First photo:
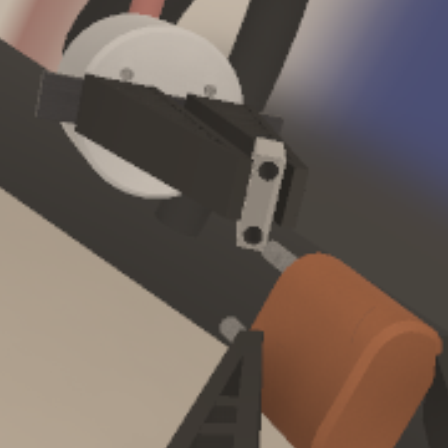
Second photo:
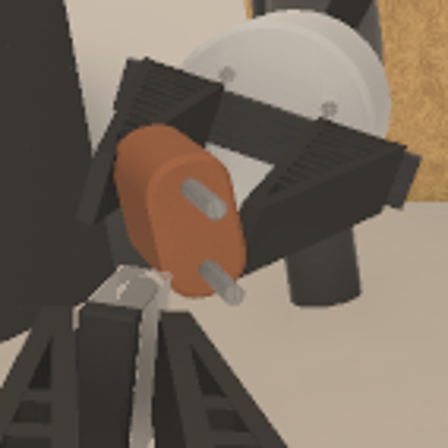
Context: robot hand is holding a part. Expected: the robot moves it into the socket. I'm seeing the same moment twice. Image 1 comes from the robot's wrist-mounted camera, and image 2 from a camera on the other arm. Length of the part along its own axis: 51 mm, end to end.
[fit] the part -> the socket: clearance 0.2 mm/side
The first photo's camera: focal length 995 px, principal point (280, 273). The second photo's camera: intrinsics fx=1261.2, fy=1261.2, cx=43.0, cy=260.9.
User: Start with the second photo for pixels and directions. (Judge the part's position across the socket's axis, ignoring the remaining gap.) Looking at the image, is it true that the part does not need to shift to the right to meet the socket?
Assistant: Yes
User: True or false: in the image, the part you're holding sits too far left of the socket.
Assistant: False
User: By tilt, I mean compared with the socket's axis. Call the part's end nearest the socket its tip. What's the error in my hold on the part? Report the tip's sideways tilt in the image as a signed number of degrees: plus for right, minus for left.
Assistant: 28°
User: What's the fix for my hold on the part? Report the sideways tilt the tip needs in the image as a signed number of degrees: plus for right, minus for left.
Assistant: -28°
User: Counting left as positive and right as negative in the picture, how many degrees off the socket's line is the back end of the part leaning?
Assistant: 28°
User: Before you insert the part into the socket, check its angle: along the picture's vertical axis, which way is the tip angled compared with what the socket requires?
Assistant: Down
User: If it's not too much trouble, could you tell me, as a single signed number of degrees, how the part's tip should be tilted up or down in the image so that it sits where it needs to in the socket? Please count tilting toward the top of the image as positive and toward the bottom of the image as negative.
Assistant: +3°
